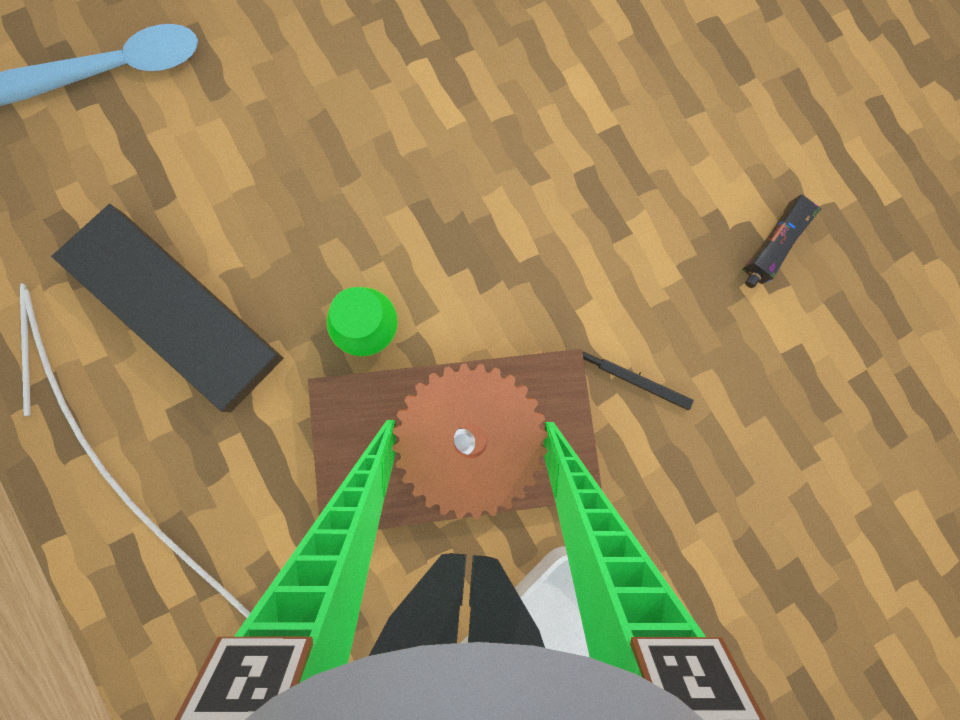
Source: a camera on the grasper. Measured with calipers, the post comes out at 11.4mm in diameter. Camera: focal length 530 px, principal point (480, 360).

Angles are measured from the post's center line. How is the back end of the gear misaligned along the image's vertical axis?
Tilted down
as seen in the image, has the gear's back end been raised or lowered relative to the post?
it's been lowered.
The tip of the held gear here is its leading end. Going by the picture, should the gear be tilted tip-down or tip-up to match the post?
tip-down
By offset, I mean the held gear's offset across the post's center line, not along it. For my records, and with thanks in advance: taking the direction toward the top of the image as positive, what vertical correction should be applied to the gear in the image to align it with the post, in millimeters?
-2.2 mm
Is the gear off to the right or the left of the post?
It's off to the right.
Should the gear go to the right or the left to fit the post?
It should go to the left.
